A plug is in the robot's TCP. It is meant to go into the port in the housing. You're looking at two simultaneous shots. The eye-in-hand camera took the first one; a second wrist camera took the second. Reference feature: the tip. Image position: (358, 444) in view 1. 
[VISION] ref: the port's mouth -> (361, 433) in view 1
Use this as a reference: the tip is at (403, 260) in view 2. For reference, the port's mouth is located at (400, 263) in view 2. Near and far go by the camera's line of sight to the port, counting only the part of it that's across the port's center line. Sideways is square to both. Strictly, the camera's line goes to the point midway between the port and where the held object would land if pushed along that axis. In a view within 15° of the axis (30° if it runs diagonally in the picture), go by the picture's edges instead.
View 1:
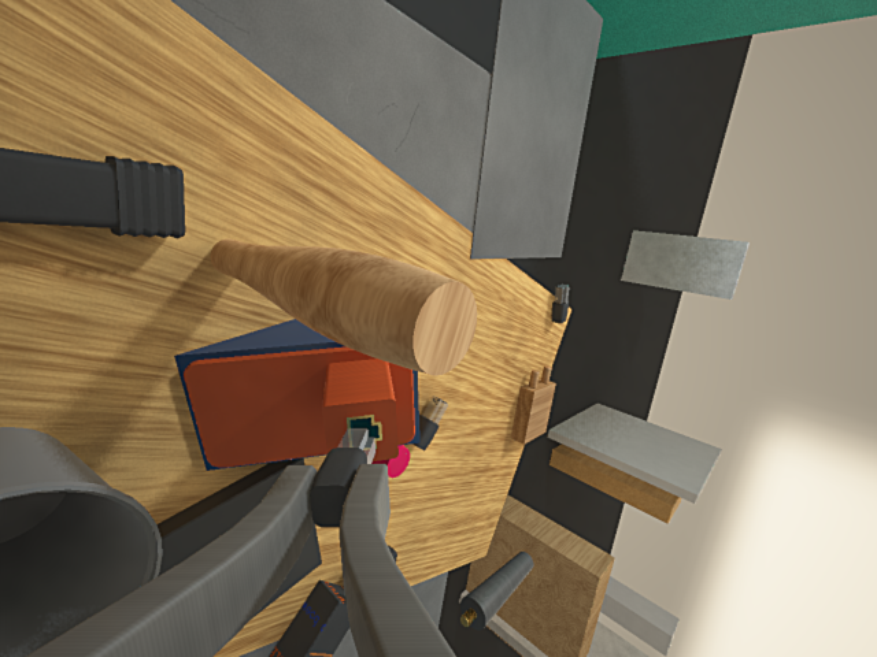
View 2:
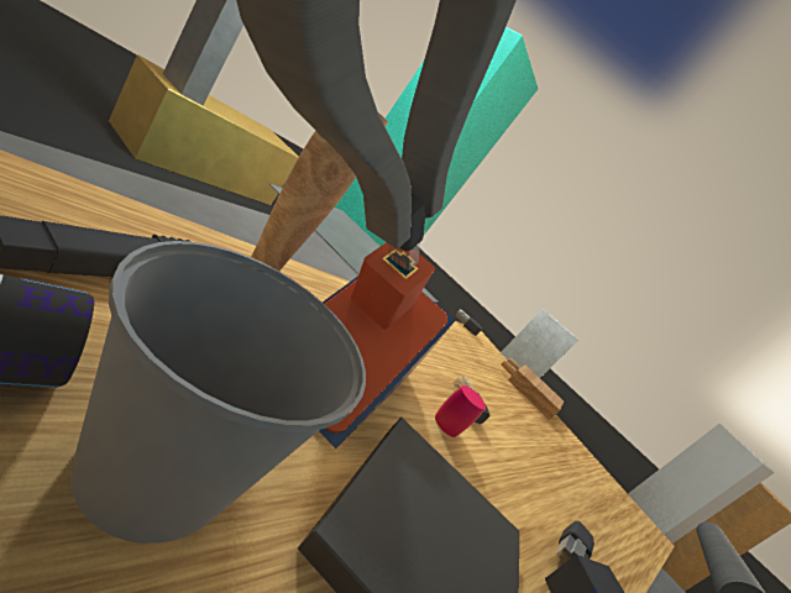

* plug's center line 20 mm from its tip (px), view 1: (344, 477)
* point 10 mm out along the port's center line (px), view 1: (362, 452)
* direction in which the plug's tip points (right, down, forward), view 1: [0.02, -0.20, 0.98]
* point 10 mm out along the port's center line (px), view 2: (407, 249)
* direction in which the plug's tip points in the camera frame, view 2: [0.00, 0.53, 0.85]
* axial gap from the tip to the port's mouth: 4.6 mm
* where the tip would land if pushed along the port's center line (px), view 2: (400, 266)
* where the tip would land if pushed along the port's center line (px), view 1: (358, 436)

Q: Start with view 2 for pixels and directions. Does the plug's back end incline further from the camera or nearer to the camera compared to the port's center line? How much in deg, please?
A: 8 deg nearer

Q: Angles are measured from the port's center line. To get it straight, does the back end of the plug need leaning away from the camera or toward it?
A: Away from the camera

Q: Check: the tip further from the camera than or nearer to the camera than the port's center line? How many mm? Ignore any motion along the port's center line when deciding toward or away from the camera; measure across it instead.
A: 1.4 mm nearer

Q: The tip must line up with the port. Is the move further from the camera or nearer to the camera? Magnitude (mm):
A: 1.4 mm further

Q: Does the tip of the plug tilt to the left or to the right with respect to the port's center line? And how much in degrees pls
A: 15 deg right

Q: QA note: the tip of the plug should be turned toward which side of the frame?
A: Left

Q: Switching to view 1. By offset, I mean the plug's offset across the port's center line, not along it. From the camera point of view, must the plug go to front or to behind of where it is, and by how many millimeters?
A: To front, 1.0 mm

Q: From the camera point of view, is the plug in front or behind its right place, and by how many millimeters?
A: Behind, 1.0 mm

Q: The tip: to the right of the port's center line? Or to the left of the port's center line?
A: left

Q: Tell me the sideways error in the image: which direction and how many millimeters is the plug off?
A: Left, 1.1 mm
